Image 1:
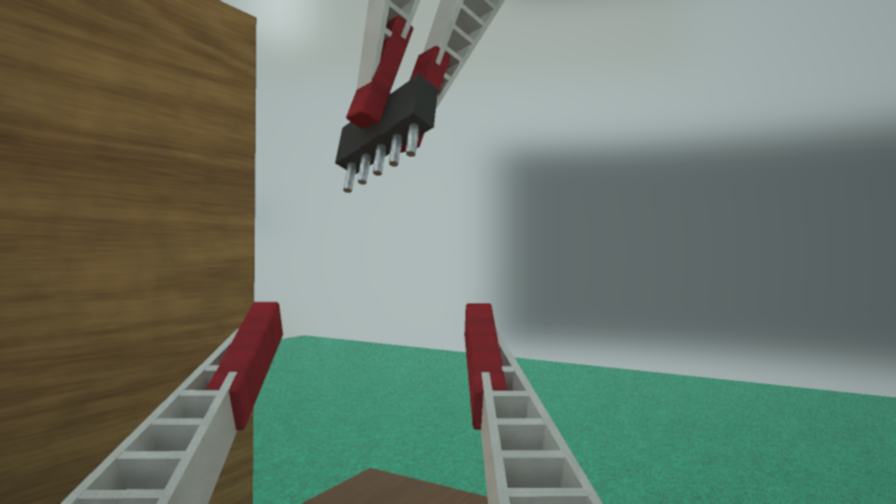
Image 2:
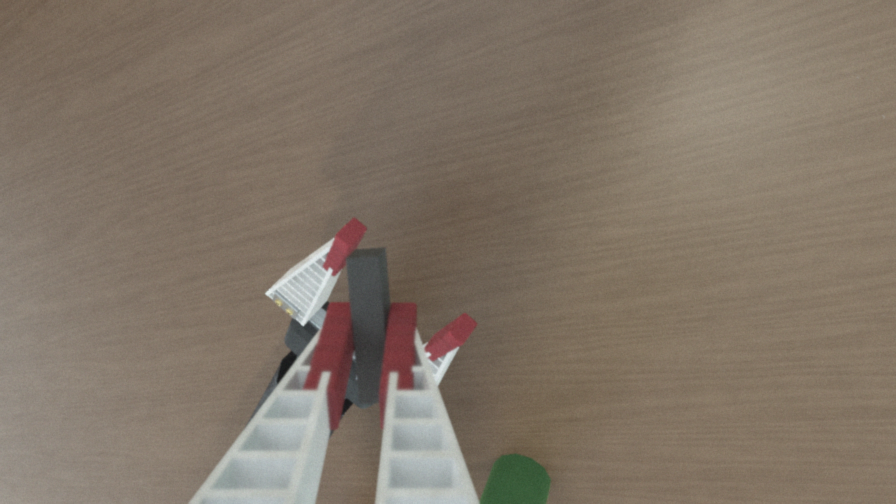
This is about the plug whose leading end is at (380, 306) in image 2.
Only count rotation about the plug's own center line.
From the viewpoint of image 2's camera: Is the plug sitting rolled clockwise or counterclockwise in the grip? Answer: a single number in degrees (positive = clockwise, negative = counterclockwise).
-5

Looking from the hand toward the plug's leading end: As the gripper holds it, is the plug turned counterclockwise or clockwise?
Counterclockwise
